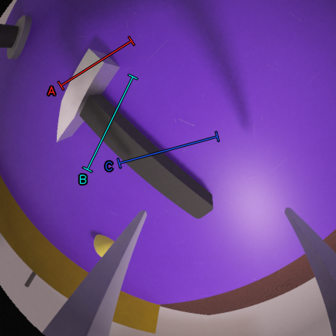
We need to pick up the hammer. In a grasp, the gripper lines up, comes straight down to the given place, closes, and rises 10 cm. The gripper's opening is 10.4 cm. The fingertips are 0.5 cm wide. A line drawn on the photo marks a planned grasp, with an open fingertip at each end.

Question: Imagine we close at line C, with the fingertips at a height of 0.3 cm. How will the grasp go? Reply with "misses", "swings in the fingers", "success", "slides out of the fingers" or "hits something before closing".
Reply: swings in the fingers
